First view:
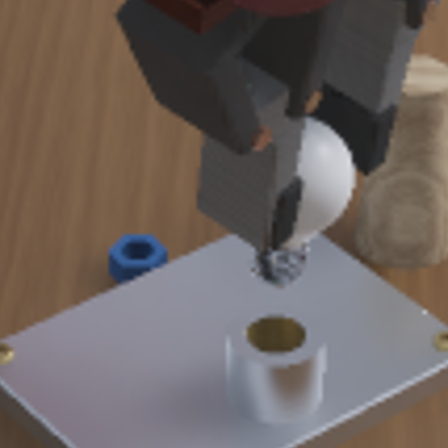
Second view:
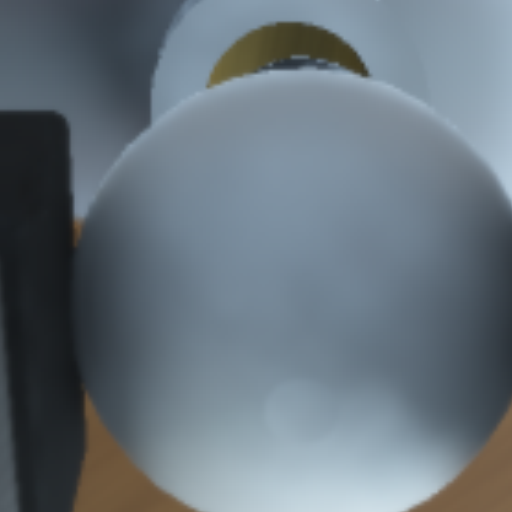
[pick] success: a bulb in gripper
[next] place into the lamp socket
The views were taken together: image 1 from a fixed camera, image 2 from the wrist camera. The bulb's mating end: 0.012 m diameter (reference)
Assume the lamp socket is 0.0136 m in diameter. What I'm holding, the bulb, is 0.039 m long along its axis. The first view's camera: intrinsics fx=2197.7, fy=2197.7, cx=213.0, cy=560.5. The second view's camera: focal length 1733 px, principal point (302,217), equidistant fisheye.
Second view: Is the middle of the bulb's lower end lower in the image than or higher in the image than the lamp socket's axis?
higher
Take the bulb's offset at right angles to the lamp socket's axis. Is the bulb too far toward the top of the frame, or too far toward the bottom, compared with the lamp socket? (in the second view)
Too far toward the top
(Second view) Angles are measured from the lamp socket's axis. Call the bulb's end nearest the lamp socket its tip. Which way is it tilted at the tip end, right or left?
right
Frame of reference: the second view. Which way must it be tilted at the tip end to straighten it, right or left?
left
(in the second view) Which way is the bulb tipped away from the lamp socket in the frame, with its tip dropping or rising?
rising
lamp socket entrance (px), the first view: (276,334)
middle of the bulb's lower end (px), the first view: (276,268)
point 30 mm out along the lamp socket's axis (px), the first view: (280,224)
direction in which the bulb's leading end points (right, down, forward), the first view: [-0.11, 0.60, 0.79]
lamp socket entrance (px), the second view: (290,107)
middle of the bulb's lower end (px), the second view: (301,136)
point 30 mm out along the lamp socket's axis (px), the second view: (310,178)
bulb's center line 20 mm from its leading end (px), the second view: (301,251)
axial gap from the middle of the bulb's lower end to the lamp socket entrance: 18.2 mm
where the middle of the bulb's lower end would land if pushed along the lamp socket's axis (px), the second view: (290,99)
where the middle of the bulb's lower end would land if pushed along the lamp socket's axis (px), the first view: (273,333)
